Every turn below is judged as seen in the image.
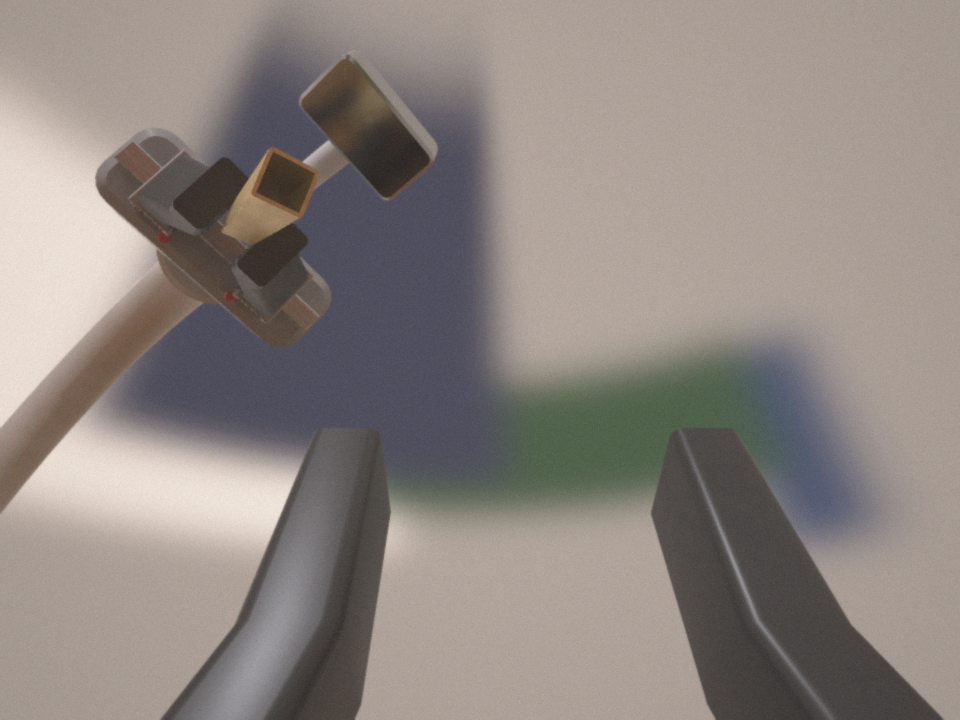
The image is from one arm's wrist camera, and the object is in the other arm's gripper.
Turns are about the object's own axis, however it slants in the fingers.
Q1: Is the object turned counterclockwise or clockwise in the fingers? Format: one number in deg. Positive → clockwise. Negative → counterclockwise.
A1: -22
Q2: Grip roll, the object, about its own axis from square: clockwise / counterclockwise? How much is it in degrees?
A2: Counterclockwise, 22°
